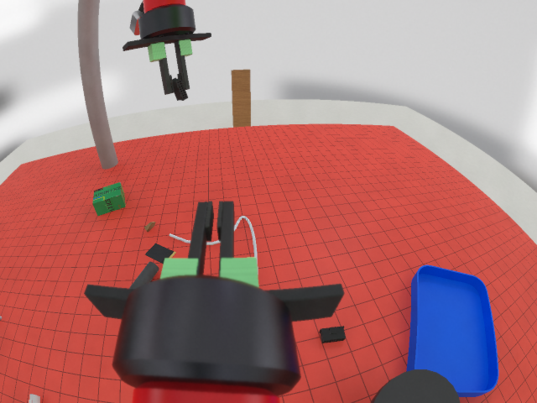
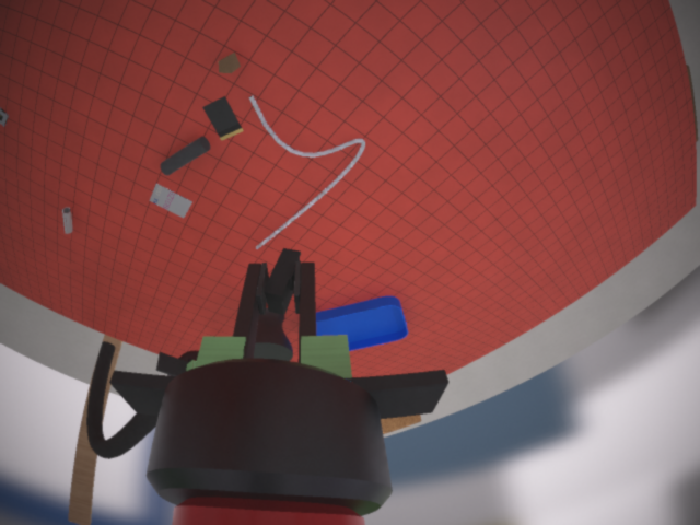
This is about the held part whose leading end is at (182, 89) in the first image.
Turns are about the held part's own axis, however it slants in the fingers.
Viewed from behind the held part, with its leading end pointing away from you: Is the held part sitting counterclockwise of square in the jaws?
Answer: no
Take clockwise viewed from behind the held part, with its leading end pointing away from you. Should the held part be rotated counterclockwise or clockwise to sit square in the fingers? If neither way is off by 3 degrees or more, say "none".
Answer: counterclockwise
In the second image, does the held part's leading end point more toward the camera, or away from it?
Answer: away
